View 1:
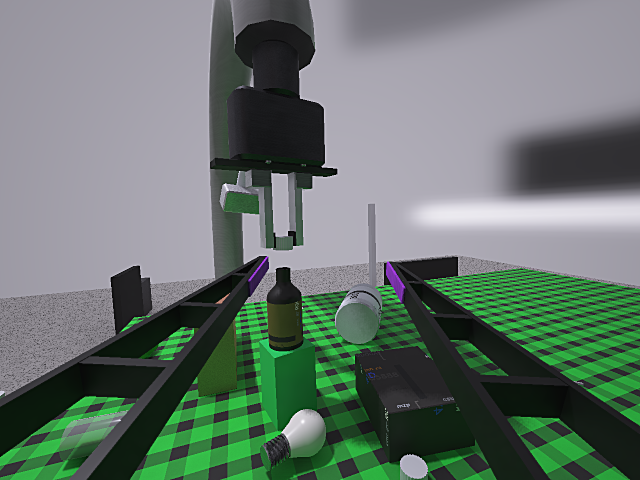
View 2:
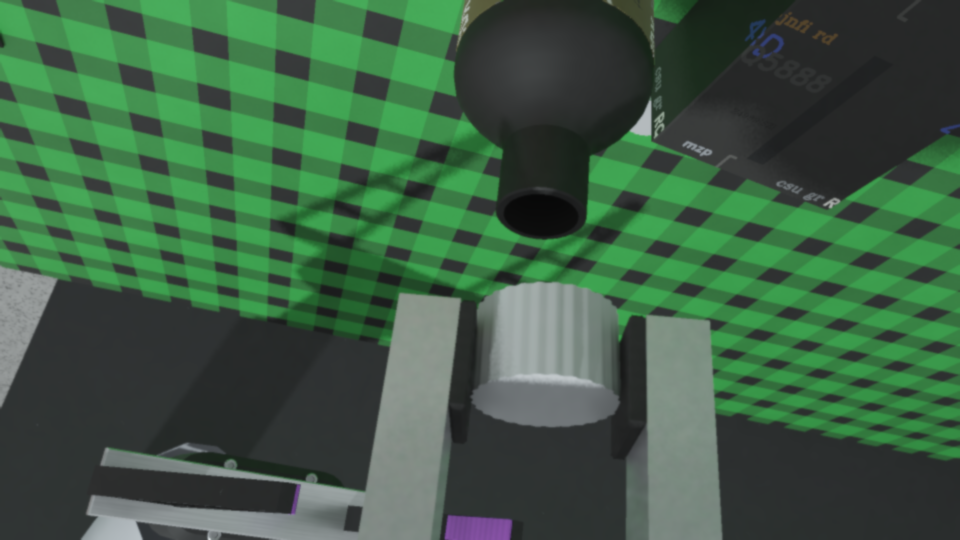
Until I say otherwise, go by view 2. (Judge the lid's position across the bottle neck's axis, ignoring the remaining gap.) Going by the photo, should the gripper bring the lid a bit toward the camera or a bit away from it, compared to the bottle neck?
A bit away from the camera, 2.4 mm.
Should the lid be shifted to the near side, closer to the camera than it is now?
No
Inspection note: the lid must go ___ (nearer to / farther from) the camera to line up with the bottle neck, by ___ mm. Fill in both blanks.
Farther from, 2.4 mm
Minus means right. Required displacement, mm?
1.9 mm
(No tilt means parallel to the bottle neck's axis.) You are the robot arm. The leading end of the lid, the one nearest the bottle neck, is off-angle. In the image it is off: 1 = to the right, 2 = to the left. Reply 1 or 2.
2
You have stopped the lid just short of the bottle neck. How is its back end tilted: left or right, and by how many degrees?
Right, 3°
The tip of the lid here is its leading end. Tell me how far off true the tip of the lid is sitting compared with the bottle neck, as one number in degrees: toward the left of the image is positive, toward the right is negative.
3°
